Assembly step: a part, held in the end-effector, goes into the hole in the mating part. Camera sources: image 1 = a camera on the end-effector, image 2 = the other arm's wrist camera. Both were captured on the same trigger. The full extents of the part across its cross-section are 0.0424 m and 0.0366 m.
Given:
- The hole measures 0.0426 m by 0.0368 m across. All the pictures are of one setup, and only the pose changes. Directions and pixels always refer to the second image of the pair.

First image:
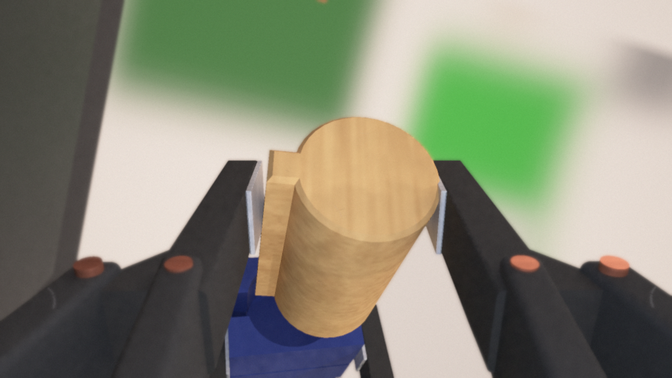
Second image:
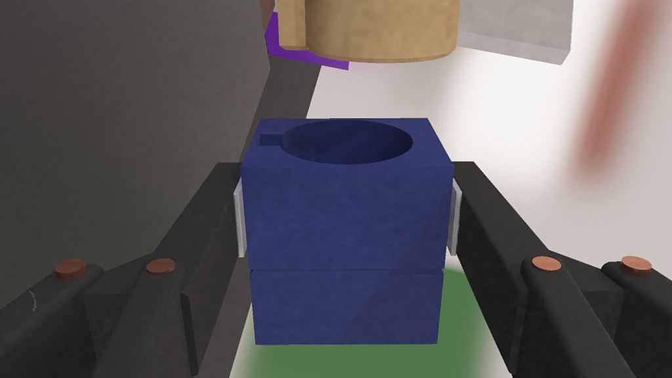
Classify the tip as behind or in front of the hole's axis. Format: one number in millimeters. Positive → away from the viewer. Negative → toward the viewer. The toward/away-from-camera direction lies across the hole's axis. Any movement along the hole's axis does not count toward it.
-4.8

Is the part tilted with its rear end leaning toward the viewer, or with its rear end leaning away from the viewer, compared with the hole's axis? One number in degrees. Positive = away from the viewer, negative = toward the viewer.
0

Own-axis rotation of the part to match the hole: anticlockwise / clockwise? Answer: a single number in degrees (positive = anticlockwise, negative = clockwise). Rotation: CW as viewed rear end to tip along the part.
8

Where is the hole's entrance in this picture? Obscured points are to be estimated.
(345, 139)

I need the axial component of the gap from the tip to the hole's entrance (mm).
25.1

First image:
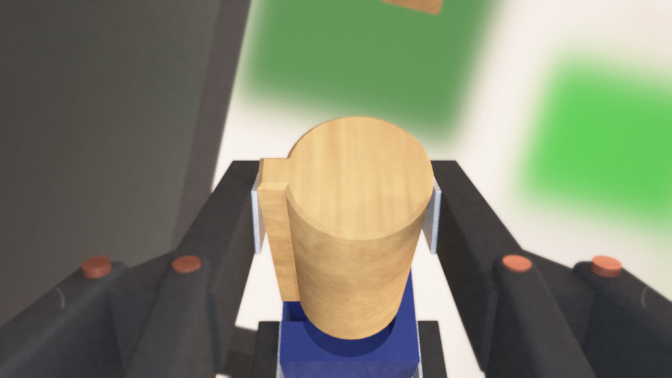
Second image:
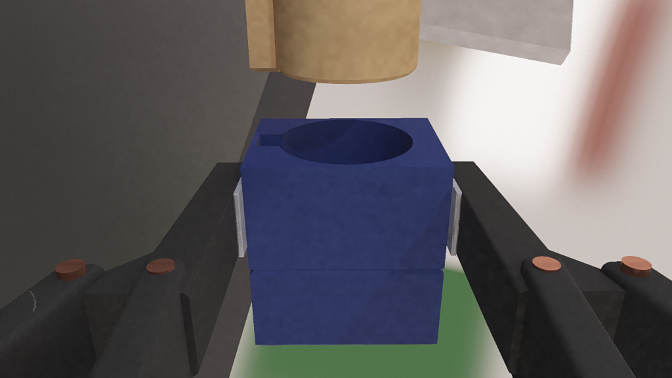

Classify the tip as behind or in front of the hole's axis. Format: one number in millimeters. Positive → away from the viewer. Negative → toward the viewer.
0.0

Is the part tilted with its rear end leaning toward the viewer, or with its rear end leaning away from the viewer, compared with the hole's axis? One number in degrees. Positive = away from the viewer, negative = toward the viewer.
0

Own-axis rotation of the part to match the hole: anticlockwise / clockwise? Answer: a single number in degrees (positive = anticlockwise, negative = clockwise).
0

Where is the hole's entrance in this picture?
(345, 139)

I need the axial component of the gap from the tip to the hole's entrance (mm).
19.4

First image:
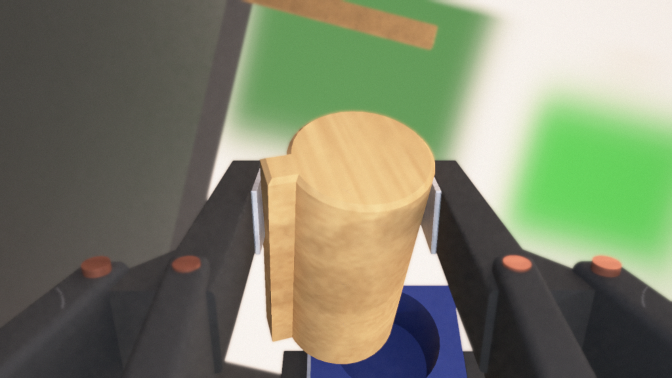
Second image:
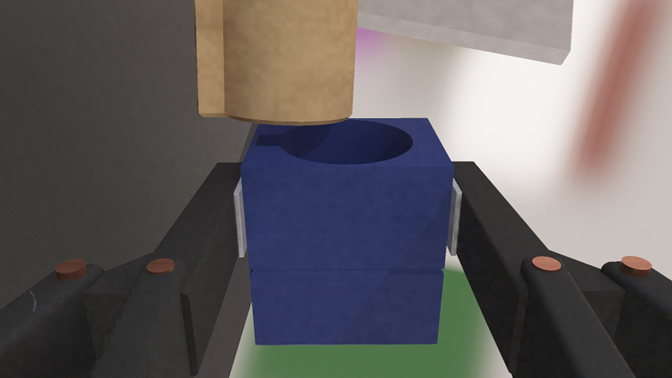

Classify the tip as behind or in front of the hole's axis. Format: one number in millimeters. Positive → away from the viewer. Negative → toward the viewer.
6.3

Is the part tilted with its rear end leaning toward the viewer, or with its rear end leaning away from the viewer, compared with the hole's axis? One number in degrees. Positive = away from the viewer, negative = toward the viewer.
8

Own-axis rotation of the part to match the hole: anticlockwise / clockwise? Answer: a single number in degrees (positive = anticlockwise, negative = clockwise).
-16

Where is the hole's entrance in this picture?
(345, 139)

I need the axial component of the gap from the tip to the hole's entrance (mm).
5.4

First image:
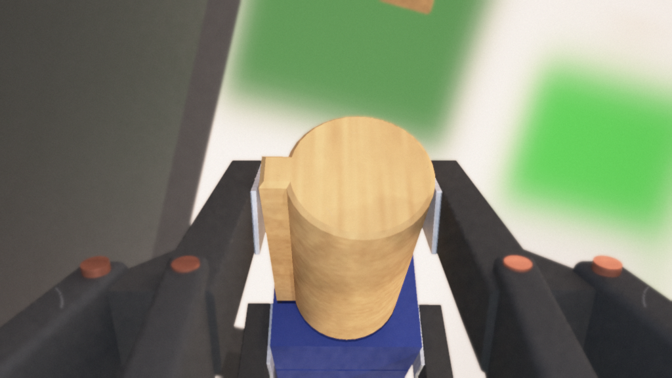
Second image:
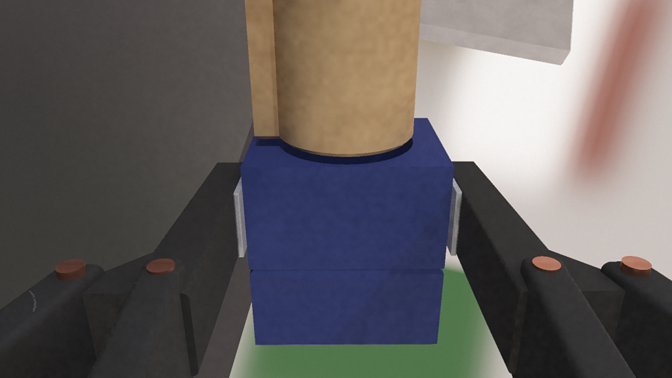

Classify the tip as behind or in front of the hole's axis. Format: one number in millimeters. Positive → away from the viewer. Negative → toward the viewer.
-0.1

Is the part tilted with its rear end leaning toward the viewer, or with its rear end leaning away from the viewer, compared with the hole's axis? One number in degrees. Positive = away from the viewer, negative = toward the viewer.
0

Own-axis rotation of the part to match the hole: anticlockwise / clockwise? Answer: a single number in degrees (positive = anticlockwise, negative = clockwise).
0

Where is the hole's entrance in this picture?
(345, 139)

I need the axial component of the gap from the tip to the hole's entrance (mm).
1.5

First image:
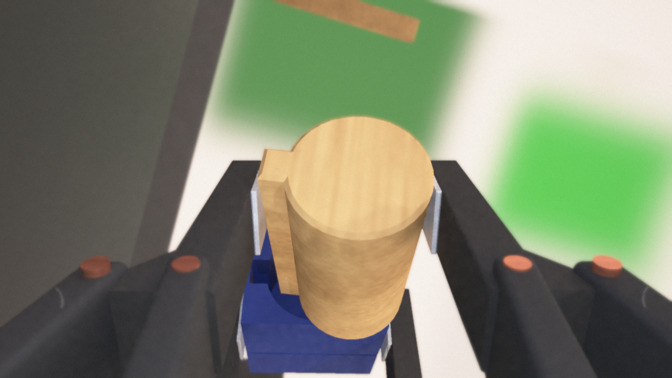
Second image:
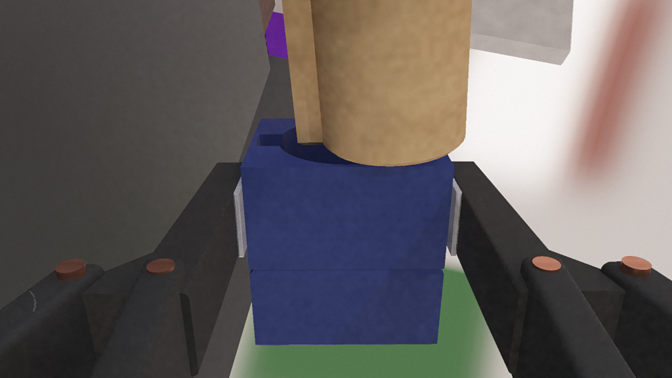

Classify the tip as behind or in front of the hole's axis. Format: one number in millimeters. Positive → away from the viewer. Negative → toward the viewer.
-7.0

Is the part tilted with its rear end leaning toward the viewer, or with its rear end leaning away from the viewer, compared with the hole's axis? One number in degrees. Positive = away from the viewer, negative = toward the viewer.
-3

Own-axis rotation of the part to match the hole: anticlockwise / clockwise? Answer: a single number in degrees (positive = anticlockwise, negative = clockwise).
7

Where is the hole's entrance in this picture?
(345, 139)

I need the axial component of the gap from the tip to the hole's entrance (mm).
3.1
